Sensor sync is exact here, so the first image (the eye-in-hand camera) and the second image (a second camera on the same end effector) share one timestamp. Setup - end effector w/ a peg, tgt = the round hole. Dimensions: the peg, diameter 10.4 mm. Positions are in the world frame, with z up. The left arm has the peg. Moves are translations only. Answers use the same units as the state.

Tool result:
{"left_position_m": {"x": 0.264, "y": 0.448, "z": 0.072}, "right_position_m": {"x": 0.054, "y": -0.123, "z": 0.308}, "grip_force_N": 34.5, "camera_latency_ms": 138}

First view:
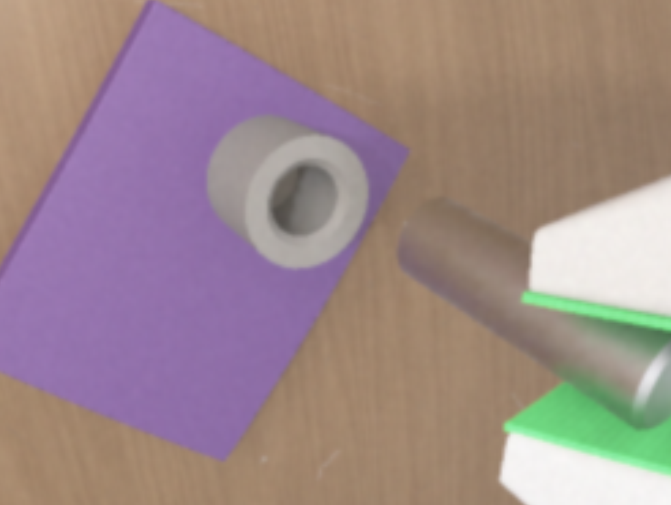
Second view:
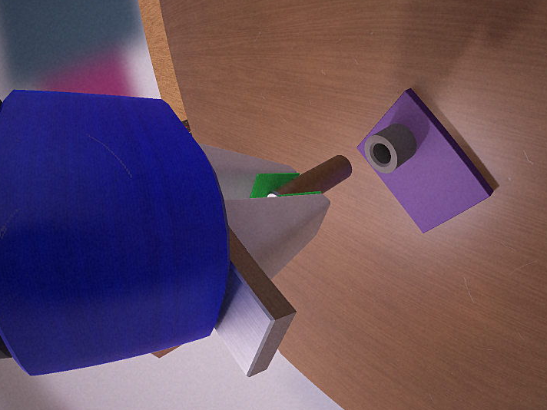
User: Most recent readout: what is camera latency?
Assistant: 138 ms
